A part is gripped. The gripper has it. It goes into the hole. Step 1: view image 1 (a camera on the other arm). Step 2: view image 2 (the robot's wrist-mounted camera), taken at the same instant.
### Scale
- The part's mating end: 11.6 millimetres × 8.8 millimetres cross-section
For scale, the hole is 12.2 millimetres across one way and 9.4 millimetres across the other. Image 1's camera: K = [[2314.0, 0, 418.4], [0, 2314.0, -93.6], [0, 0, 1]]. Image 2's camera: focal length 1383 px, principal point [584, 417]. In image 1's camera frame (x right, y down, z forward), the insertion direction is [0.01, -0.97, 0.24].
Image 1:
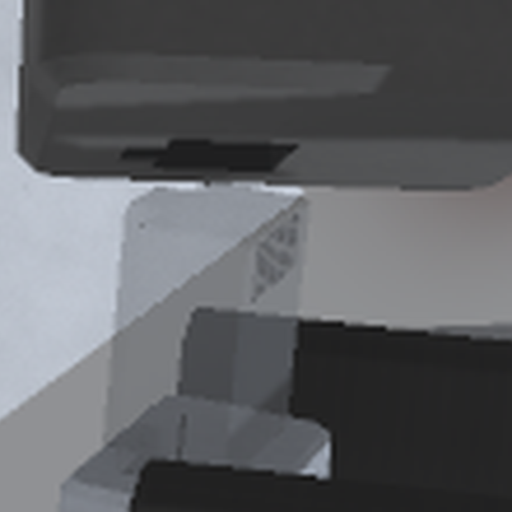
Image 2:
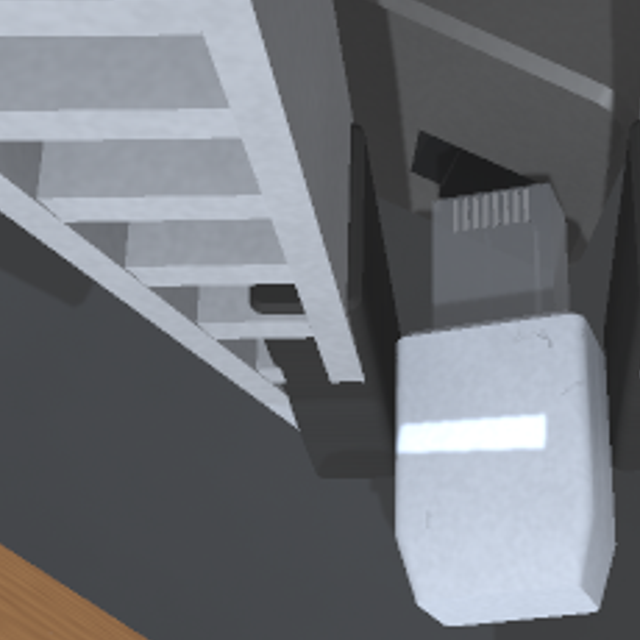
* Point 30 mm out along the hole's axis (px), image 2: [347, 426]
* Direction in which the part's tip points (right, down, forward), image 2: [-0.04, -0.92, 0.38]
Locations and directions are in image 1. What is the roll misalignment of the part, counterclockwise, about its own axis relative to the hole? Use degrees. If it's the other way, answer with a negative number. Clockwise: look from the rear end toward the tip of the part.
25.5
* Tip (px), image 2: [499, 207]
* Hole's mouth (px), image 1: [223, 156]
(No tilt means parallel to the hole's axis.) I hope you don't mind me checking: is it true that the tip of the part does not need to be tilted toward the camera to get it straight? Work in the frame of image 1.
Yes
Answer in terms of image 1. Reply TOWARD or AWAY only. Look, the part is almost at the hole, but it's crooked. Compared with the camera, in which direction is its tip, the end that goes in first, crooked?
TOWARD
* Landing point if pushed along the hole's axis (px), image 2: [509, 187]
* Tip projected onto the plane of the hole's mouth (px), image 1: [229, 166]
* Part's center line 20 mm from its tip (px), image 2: [504, 395]
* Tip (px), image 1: [228, 210]
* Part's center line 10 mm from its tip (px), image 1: [211, 371]
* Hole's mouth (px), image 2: [471, 176]
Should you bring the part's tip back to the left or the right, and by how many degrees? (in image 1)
The left, 4.1°
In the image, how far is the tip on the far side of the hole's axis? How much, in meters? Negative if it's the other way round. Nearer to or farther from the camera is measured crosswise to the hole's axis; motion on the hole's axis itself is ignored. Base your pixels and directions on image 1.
0.0039
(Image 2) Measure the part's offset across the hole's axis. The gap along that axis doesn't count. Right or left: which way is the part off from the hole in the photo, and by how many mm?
Right, 3.8 mm
